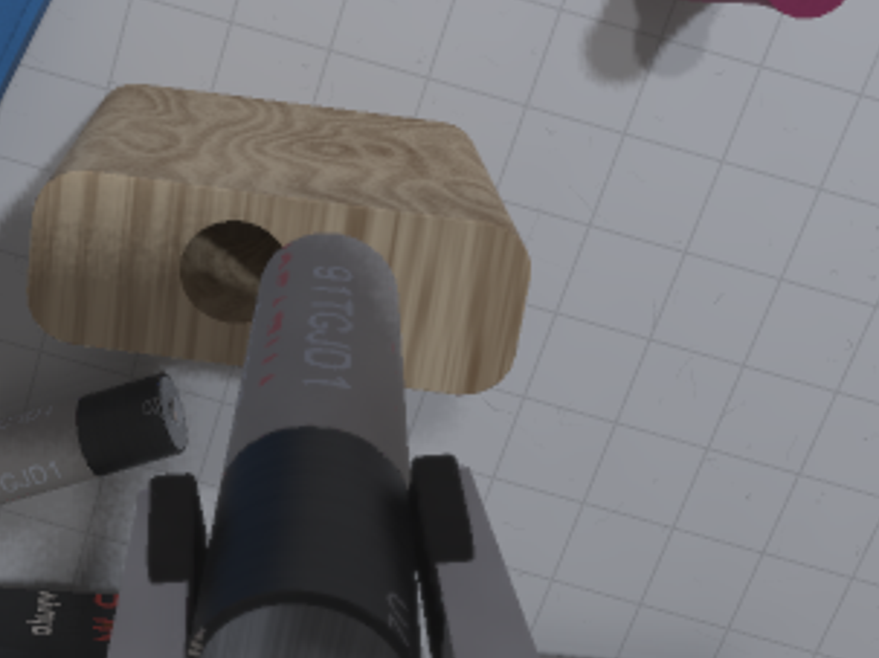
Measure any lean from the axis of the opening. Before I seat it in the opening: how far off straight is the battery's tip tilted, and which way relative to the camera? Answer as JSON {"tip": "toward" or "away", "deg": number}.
{"tip": "toward", "deg": 3}

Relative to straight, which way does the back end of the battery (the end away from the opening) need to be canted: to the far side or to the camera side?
Camera side

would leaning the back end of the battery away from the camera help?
no

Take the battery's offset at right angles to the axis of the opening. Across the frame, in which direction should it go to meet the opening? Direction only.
left

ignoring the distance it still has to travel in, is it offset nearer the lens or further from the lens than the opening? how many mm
nearer the lens, 18 mm

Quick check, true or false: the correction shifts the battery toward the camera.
False

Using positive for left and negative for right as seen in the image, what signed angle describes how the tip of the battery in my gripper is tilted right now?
-3°

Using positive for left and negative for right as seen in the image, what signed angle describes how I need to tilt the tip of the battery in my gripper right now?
3°
